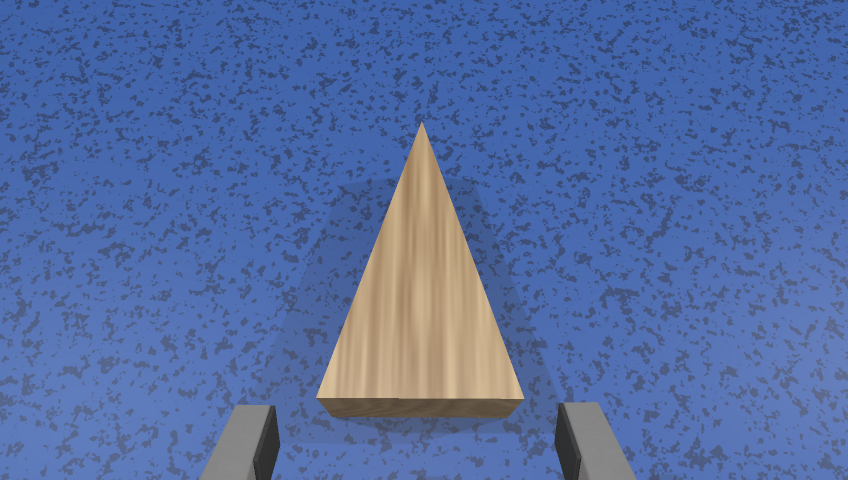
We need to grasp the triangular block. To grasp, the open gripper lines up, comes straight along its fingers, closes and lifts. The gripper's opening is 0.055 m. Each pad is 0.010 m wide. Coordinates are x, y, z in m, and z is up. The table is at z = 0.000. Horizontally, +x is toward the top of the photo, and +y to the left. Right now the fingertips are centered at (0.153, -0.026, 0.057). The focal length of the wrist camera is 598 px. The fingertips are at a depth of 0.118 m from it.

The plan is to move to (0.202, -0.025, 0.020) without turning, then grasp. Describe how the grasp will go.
It's held firmly, and lifts cleanly.
